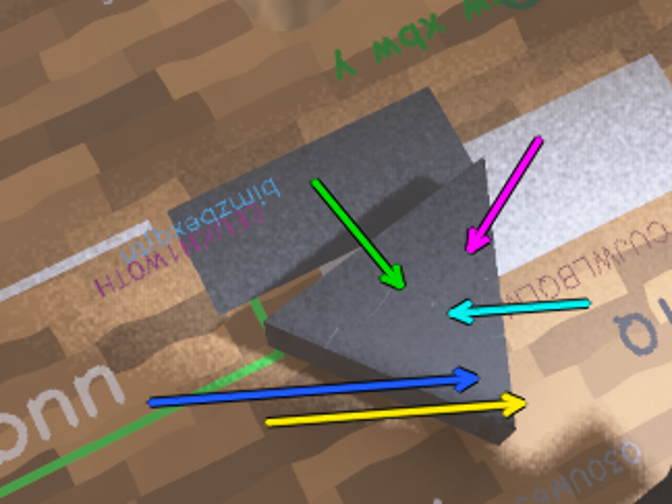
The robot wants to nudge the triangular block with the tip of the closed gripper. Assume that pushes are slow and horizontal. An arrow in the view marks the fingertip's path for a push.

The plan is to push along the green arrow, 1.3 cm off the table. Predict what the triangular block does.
It slides along with almost no turn.
